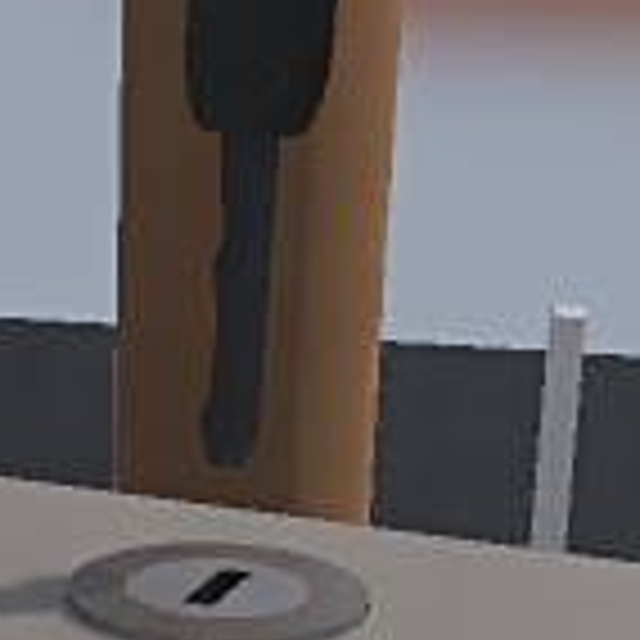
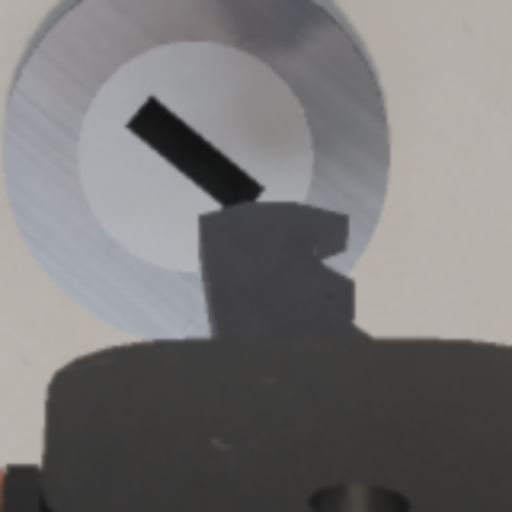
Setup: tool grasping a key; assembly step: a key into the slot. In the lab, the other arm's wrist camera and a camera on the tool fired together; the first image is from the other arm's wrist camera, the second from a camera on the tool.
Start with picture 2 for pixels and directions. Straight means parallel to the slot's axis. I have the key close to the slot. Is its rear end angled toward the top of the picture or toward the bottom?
Bottom
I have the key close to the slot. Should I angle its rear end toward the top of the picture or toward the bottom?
Top
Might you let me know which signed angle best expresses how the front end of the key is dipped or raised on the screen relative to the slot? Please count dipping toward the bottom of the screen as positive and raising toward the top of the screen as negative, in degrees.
-3°
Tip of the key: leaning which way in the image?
Left
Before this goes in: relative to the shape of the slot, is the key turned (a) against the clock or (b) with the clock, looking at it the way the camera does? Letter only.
a
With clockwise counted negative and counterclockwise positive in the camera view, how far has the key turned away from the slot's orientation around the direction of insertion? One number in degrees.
+39°
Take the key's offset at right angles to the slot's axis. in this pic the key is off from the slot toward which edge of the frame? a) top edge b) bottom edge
b
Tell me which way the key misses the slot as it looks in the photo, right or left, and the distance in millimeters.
Right, 4.7 millimeters
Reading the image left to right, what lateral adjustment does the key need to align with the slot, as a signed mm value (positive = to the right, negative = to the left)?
-4.7 mm
